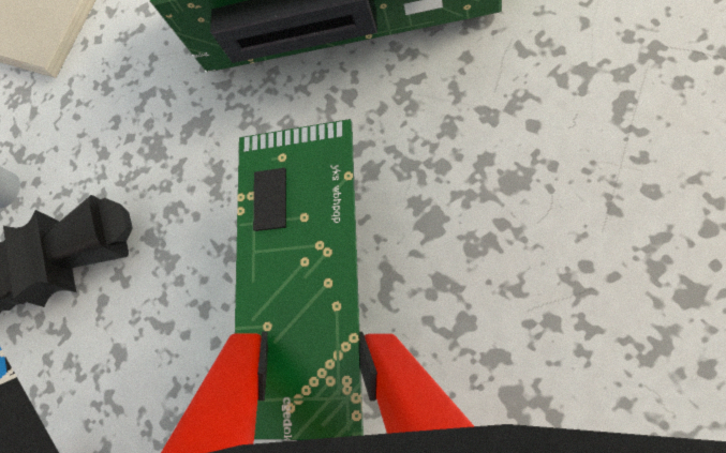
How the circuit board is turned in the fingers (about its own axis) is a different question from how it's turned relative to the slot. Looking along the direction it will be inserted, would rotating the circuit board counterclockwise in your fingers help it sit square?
No
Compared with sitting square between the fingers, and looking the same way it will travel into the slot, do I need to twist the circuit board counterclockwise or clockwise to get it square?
clockwise
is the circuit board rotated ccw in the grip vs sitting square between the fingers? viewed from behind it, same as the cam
yes
